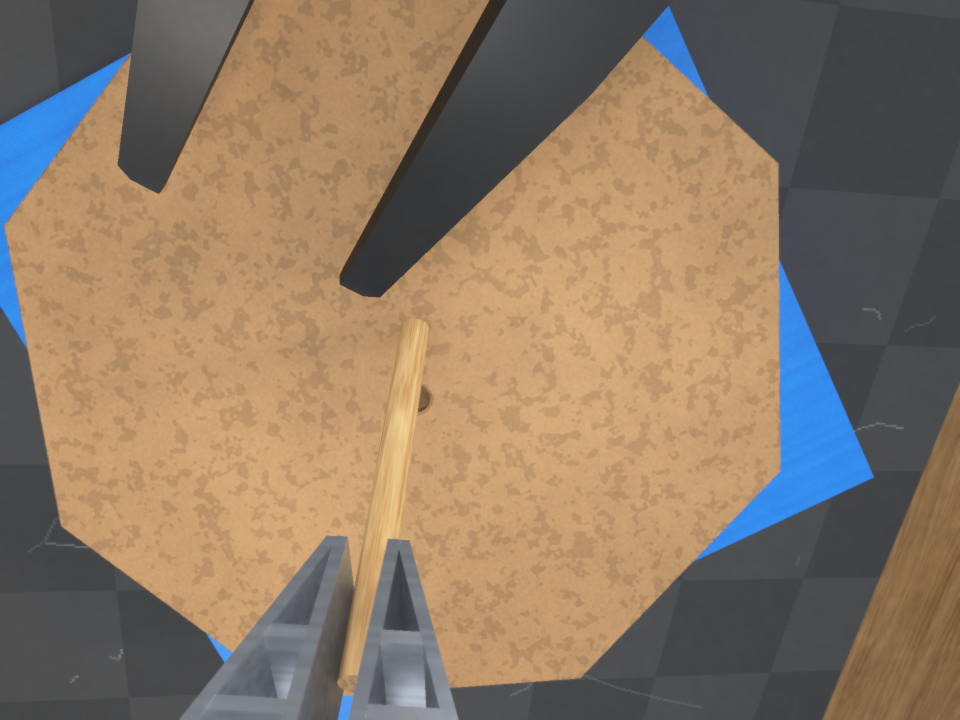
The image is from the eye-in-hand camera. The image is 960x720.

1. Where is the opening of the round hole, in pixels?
(415, 398)

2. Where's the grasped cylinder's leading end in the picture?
(415, 329)

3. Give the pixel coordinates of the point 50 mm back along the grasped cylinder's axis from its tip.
(378, 557)

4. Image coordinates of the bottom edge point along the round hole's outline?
(415, 413)

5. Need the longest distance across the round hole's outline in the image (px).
30 px

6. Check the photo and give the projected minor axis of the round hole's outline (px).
28 px

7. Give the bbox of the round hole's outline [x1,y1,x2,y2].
[400, 384, 429, 413]

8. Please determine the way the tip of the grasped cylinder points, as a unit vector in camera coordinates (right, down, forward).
[0.05, -0.69, 0.72]

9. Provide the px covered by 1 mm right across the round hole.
5.2

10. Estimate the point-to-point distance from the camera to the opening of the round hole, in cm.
16.1 cm

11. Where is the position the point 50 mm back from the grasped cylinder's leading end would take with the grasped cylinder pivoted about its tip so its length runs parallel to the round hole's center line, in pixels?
(387, 391)

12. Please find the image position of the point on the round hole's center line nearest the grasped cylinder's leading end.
(414, 400)

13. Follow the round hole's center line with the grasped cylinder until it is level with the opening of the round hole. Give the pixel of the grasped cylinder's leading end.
(415, 327)

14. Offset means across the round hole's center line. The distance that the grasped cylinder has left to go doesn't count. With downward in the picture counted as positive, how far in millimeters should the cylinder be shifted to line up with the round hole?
+13.9 mm

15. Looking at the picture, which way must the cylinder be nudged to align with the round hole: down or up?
Down

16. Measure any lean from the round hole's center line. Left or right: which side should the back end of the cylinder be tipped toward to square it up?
Right

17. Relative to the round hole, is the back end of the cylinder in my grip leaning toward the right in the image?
No

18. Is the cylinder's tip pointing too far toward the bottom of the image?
No

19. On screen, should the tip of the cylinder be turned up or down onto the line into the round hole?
down
